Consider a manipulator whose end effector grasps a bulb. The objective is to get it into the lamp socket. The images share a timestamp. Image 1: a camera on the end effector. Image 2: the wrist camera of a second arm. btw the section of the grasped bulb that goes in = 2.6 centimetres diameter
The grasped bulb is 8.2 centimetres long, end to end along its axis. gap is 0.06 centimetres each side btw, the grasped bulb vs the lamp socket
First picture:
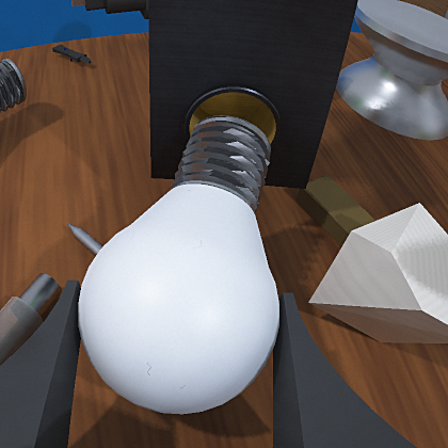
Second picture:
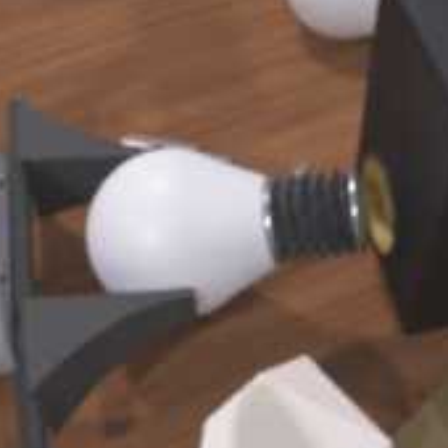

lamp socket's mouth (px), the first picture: x=232, y=129
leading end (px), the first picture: x=231, y=142
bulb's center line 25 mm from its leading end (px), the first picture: x=211, y=208
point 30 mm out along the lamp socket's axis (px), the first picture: x=237, y=194
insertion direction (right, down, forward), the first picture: [0.06, -0.79, 0.60]
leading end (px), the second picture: x=362, y=210
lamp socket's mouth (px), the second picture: x=377, y=204
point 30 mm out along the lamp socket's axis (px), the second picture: x=273, y=221
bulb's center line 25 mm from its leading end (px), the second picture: x=276, y=221
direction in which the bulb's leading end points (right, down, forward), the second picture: [0.97, -0.12, -0.20]
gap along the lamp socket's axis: 4.2 mm
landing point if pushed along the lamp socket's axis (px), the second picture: x=376, y=208
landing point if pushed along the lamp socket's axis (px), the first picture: x=231, y=134

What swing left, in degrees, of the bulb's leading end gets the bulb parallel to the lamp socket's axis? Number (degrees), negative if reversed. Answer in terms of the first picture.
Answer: +15.7

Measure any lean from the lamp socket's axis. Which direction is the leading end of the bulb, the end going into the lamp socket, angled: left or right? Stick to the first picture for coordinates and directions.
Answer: right

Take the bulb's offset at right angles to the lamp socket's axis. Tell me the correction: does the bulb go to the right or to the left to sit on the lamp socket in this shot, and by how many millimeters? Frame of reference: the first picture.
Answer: To the right, 0.6 millimeters

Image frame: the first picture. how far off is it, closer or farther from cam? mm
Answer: farther, 1.9 mm

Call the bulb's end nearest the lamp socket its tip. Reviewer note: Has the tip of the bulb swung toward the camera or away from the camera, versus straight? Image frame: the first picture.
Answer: The tip has swung 12.4° toward the camera.

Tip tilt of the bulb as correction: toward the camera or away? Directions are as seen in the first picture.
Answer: As correction, the tip should be tilted 12.4° away from the camera.

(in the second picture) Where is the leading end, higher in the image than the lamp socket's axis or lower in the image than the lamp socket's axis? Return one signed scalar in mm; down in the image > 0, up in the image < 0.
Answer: +1.0

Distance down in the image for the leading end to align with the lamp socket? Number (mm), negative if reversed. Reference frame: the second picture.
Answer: -1.0
